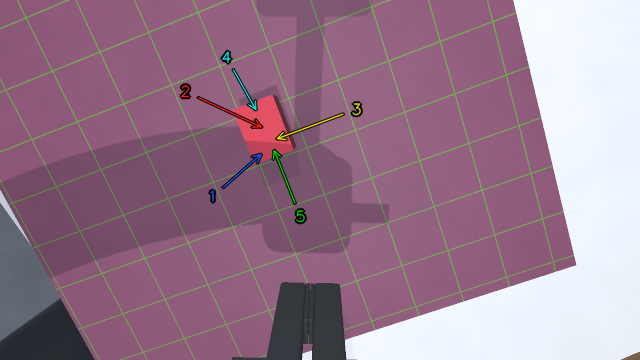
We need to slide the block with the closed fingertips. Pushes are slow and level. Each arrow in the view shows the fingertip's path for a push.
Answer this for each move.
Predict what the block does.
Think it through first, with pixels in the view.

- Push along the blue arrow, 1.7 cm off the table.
Center of mass: [266, 129]
Path: [223, 187] to [260, 154]
Looking along the push, its line passes 0.9 cm right of the center of mass.
Pushing on the right turns it counterclockwise.
Answer: It slides, and turns counterclockwise by about 30° (seen from above).
